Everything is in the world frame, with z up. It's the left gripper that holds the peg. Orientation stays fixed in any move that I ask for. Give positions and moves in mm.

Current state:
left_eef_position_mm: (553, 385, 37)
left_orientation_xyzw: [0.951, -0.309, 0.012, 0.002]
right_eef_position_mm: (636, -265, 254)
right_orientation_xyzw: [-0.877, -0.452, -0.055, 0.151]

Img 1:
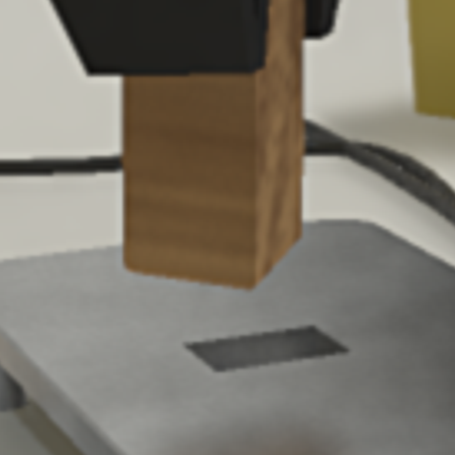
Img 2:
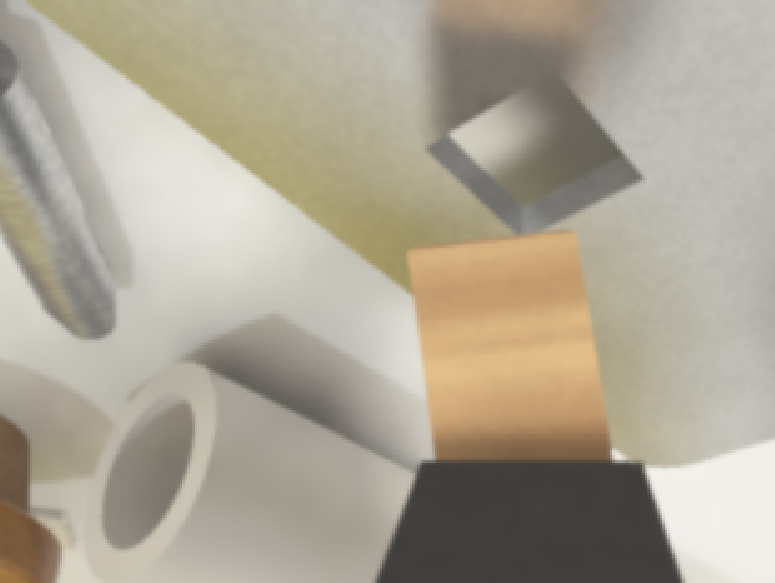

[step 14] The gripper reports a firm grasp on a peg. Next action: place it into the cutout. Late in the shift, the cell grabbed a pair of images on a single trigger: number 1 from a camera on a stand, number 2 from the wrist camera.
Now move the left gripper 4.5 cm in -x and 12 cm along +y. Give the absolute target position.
(508, 505, 37)
